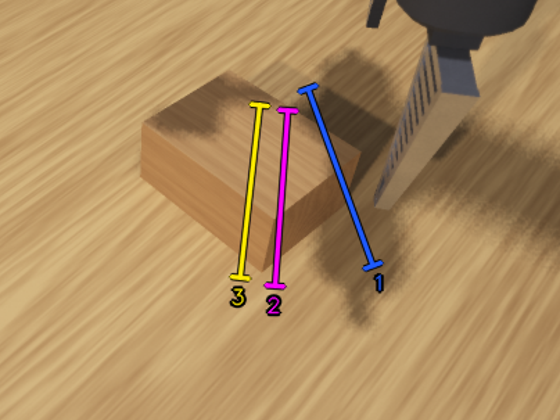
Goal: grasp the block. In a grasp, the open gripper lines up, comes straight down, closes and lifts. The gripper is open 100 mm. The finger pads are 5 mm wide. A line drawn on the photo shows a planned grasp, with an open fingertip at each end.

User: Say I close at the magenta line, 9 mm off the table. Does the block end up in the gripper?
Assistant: No
